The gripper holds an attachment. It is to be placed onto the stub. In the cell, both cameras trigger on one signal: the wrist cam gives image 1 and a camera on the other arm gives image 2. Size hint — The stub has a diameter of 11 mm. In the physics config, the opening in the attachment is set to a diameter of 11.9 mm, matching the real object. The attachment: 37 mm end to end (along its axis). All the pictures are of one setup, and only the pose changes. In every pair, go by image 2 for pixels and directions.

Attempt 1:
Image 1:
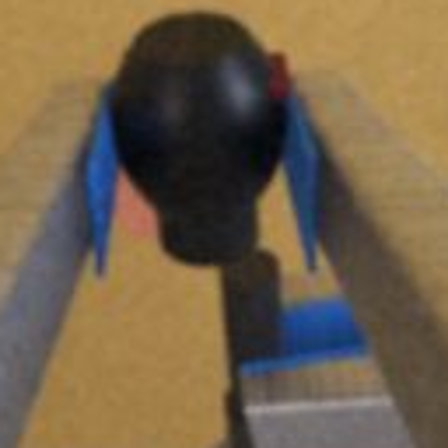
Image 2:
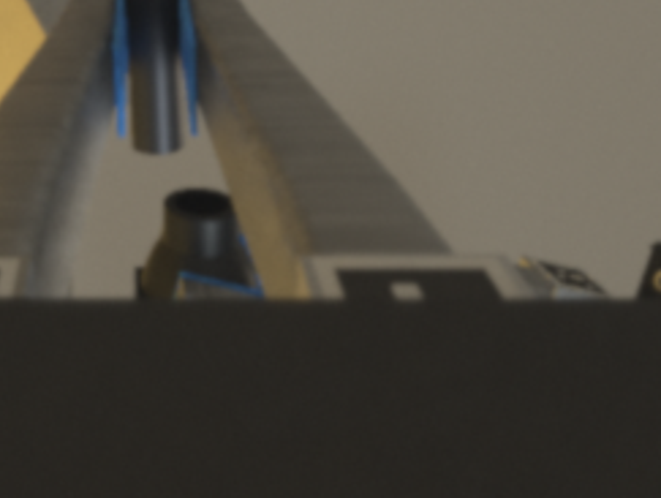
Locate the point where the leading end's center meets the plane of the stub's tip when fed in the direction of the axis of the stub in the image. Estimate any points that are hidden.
(198, 132)

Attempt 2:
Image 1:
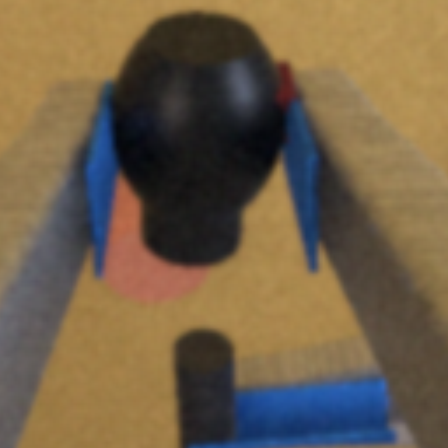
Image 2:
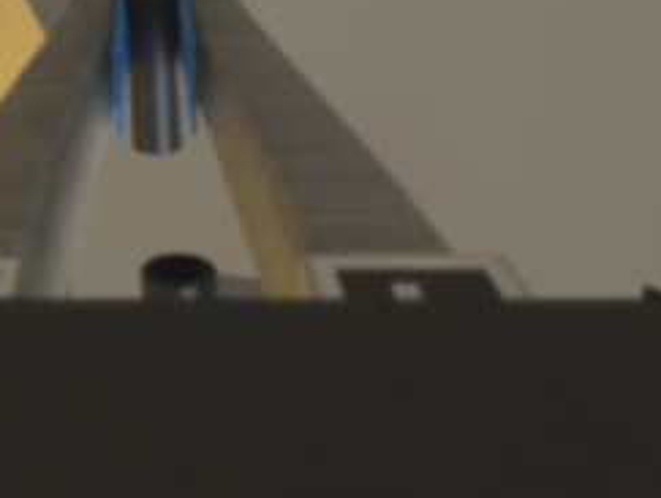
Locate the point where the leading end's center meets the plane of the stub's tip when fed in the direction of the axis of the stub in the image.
(173, 142)

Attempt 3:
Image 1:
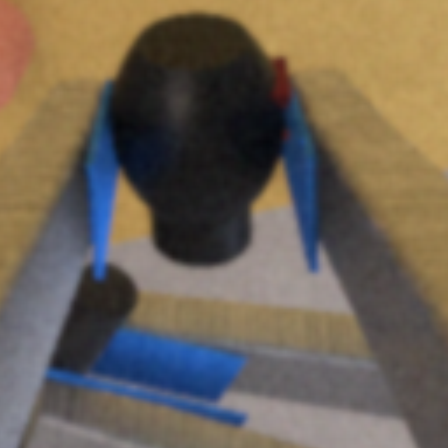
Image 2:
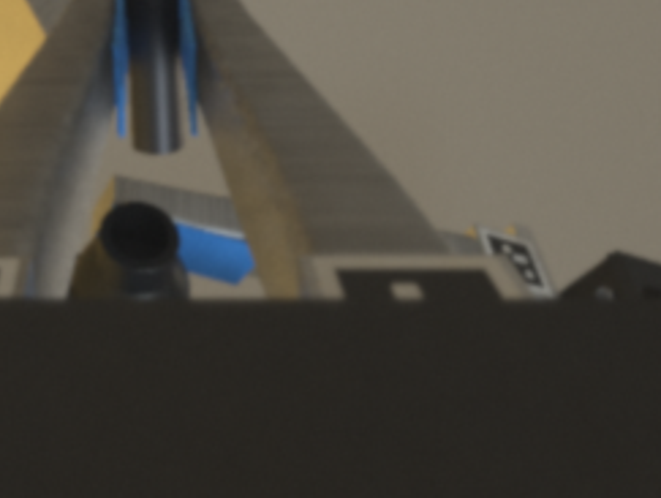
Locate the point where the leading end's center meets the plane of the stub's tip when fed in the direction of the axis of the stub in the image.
(136, 164)
